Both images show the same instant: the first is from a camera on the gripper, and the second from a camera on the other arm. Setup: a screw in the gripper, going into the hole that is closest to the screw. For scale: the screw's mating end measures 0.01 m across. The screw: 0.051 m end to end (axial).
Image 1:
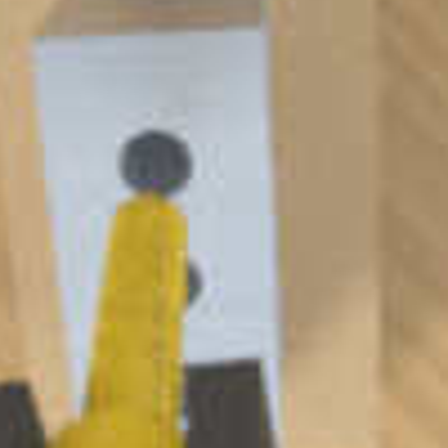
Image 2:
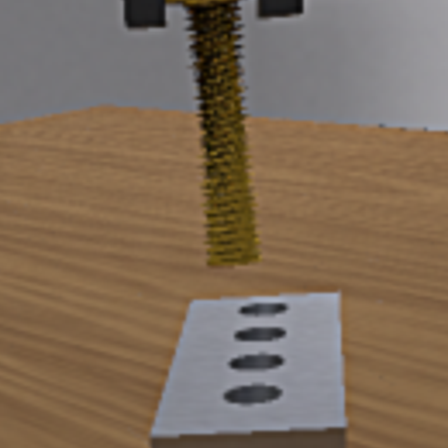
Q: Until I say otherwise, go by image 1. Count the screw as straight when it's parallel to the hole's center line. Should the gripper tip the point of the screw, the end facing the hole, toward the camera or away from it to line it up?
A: Away from it
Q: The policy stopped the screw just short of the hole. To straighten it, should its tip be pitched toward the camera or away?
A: Its tip should be pitched away from the camera.
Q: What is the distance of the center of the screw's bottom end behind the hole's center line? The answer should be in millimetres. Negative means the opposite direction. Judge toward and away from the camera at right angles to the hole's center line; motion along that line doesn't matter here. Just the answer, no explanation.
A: -2
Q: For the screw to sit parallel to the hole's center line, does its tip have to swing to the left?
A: no
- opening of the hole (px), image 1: (155, 165)
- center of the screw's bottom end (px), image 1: (149, 226)
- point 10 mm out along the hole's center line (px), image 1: (149, 193)
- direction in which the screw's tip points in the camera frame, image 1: [0.00, -0.50, 0.87]
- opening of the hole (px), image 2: (252, 394)
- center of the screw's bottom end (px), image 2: (234, 263)
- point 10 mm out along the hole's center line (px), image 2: (248, 340)
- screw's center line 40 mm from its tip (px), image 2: (213, 20)
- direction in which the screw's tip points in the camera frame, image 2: [0.10, 0.97, 0.22]
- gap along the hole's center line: 24 mm
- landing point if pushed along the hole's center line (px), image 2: (244, 397)
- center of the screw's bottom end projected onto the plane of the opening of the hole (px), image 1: (164, 154)
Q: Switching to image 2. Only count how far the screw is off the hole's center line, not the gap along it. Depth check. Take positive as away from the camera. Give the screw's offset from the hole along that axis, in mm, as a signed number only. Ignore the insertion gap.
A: -1
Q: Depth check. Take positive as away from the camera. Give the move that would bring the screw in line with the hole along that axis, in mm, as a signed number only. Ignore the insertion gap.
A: +1
